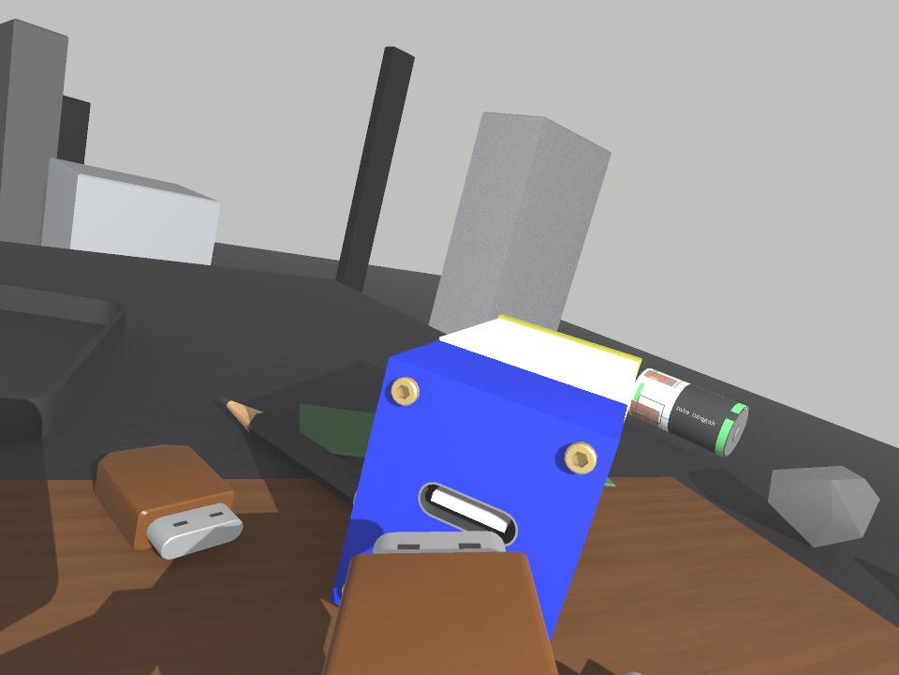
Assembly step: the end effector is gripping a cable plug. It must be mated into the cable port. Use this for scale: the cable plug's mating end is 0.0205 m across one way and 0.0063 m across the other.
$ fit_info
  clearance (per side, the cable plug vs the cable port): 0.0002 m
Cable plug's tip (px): (439, 549)
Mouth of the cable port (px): (466, 513)
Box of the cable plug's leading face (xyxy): [374, 530, 503, 567]
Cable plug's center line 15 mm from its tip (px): (439, 616)
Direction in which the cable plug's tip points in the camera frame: [-0.02, -0.21, 0.98]
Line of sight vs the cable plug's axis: 33°
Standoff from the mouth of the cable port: 25.7 mm
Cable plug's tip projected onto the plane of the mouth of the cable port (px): (486, 488)
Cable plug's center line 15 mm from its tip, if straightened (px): (397, 602)

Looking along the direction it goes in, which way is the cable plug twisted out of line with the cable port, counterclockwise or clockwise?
It's twisted 15° counterclockwise out of line.

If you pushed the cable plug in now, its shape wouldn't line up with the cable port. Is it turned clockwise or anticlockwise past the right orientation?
It's turned anticlockwise past it.

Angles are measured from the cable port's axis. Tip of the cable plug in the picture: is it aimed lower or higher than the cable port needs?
higher

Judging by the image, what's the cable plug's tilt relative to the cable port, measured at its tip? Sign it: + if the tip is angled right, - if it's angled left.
-21°

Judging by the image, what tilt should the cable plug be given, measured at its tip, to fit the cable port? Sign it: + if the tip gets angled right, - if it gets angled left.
21°

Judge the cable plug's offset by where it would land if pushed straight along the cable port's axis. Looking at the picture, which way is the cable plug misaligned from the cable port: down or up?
Up

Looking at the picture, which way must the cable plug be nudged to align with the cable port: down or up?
Down

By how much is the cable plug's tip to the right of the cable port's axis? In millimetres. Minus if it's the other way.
+4.1
